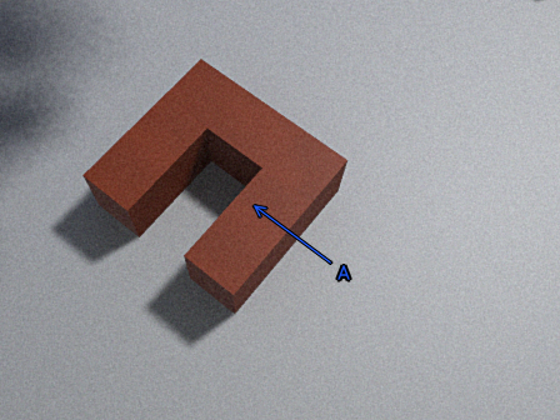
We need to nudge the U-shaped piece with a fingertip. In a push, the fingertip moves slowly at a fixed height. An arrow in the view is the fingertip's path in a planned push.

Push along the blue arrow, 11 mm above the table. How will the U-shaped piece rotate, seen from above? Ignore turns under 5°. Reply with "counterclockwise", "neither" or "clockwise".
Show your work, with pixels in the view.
The push goes from [330, 262] to [255, 206].
In the view, it goes mostly left.
The center of mass is at [223, 176]. Projected to the push's height, it's at [224, 181].
The push's line passes through the center of mass.
Pushing left, through the center of mass, slides it with almost no turn.
Answer: neither
